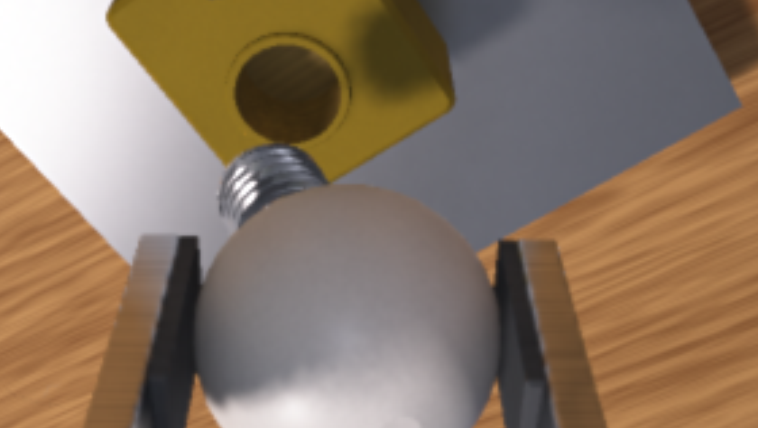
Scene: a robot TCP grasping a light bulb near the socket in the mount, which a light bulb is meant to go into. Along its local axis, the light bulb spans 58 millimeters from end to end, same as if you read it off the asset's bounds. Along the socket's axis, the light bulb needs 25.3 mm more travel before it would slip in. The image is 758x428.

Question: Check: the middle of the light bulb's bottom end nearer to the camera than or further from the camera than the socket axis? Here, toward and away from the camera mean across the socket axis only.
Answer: further
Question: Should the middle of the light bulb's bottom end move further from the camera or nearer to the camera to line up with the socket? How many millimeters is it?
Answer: nearer, 4.2 mm
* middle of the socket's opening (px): [287, 95]
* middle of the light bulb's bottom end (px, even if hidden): [269, 189]
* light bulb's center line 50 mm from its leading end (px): [374, 390]
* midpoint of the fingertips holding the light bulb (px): [347, 282]
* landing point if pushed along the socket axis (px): [278, 117]
